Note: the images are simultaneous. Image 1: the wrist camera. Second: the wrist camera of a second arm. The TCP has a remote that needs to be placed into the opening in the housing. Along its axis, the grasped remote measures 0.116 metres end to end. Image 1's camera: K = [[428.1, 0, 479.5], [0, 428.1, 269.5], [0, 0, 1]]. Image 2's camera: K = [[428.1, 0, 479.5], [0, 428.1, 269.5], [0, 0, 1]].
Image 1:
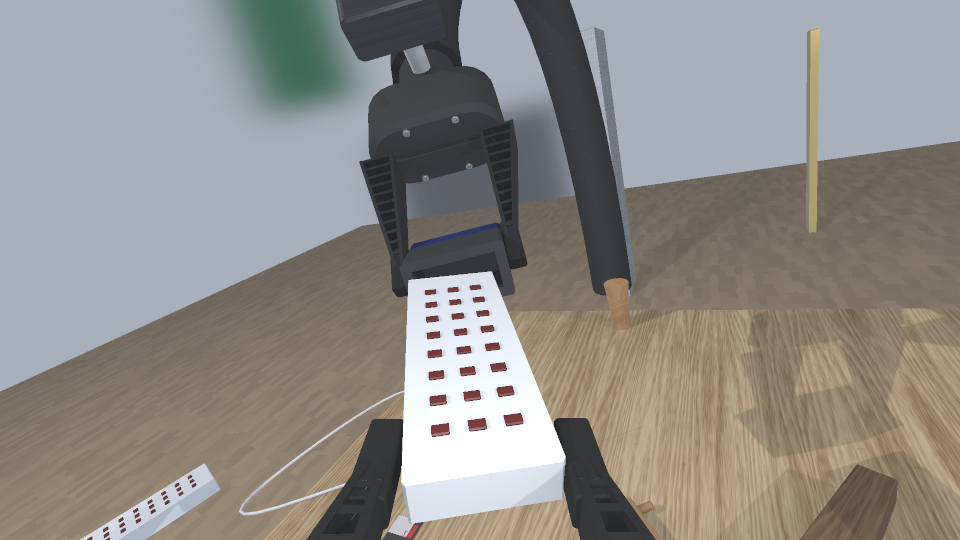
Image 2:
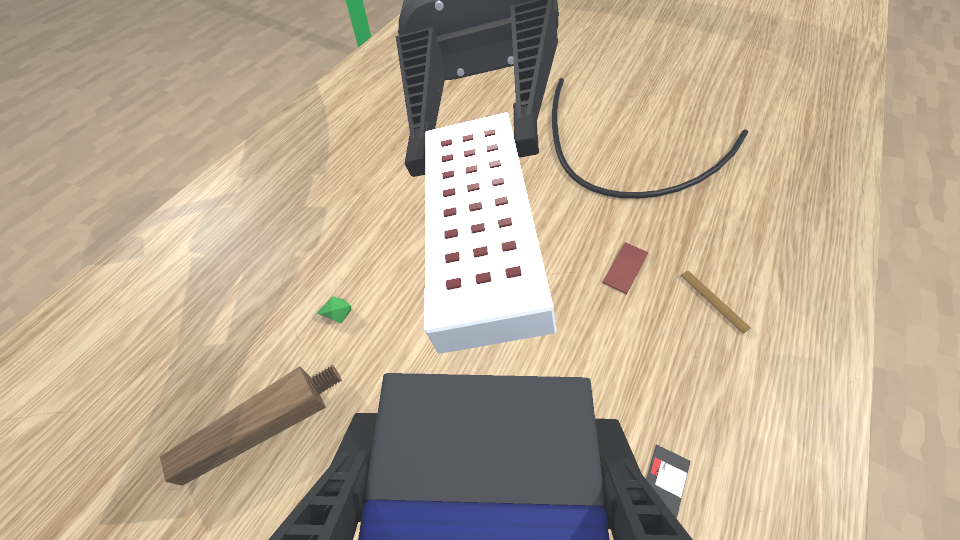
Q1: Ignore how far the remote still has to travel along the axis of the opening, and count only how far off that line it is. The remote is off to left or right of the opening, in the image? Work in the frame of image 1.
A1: Left
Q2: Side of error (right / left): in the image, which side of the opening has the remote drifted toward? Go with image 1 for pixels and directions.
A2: Left
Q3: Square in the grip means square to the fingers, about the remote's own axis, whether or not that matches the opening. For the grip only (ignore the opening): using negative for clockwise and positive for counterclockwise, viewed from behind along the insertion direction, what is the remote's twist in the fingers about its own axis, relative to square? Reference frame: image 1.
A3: 3°
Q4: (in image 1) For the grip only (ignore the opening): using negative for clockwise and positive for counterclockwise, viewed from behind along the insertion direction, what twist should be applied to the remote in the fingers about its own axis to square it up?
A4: -3°
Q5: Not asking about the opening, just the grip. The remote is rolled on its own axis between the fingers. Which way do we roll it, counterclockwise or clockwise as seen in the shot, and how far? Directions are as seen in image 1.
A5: Clockwise, 3°
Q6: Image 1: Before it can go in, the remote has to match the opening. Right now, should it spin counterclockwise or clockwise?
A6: counterclockwise
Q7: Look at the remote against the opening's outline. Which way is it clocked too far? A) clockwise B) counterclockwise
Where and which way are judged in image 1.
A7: A
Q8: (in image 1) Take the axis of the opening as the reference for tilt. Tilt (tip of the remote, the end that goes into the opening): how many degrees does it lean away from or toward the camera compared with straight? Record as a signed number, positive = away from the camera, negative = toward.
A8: -4°
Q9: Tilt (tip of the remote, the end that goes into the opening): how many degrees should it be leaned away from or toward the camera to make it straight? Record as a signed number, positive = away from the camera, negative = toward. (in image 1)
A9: 4°
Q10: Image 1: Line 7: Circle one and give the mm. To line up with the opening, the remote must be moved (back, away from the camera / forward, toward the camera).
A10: Back, away from the camera, 1 mm
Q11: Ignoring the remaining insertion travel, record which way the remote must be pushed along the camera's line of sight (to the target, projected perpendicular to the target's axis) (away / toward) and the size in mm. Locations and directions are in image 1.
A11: Away, 1 mm
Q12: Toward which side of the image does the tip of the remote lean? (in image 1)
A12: Left
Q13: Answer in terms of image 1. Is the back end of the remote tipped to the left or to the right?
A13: right
